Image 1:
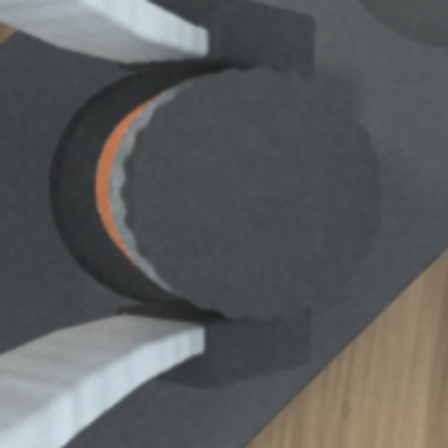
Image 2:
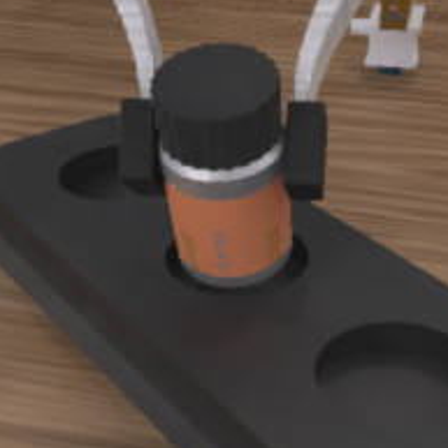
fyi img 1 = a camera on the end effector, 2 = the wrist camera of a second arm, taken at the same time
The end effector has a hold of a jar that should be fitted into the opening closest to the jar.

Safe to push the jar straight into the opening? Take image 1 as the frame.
Not yet. Swing the jar's rear end 14° left, pivoting on its leading end. Then guide it straight in.

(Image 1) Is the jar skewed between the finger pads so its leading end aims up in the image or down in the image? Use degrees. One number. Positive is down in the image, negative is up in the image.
0
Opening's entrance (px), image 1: (175, 187)
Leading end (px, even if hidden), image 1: (192, 186)
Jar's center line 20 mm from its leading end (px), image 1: (216, 188)
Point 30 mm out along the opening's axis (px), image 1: (145, 183)
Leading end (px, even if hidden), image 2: (235, 251)
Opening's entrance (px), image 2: (237, 255)
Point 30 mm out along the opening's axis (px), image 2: (234, 141)
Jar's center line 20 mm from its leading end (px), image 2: (228, 187)
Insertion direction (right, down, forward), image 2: [0.01, 0.74, 0.67]
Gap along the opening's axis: 2.9 mm
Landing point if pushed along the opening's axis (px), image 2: (236, 261)
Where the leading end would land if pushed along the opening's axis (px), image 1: (194, 186)

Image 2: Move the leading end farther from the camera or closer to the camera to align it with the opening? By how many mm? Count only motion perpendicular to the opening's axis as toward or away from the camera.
2.9 mm farther

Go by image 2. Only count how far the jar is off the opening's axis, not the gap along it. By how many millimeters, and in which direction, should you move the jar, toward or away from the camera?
2.9 mm away from the camera
